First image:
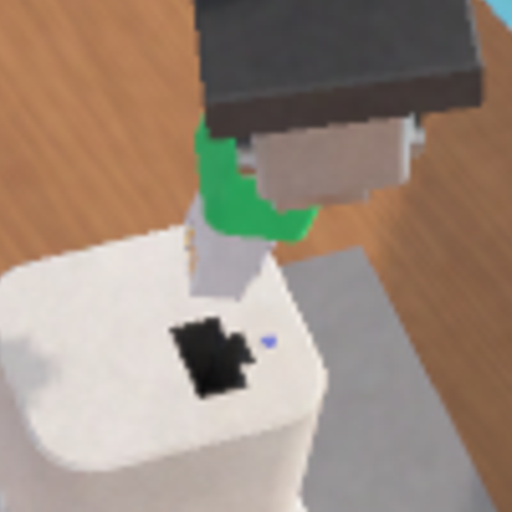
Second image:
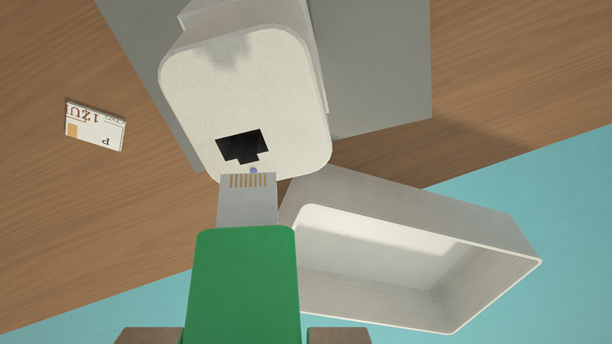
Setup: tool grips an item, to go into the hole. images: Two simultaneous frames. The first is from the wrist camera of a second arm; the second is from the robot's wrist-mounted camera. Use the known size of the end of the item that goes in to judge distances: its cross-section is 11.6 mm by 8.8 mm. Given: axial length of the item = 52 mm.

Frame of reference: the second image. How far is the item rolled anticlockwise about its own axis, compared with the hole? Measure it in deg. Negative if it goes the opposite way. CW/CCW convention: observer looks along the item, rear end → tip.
-16

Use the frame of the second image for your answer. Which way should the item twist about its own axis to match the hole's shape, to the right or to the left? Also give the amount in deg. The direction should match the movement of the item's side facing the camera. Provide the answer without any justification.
left, 16 deg

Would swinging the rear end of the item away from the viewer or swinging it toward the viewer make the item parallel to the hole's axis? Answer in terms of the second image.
toward

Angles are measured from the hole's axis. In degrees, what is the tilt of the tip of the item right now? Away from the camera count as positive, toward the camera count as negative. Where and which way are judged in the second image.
-11°

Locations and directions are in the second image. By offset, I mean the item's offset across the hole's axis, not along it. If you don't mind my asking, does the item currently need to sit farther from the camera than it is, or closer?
farther

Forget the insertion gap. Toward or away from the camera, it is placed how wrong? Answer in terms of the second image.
Too much toward the camera

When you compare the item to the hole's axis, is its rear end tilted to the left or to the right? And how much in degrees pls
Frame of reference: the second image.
right, 5 deg

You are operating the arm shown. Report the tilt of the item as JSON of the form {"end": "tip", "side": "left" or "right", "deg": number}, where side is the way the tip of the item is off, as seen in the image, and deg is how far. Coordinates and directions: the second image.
{"end": "tip", "side": "left", "deg": 5}
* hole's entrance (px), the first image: (208,357)
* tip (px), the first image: (211,264)
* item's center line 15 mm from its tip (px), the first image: (248,186)
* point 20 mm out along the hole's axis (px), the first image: (223,265)
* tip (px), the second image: (249,181)
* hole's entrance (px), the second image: (242,145)
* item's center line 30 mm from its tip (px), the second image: (246,322)
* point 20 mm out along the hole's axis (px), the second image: (232,197)
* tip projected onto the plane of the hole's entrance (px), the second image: (255,142)
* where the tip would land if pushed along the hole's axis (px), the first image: (199,336)
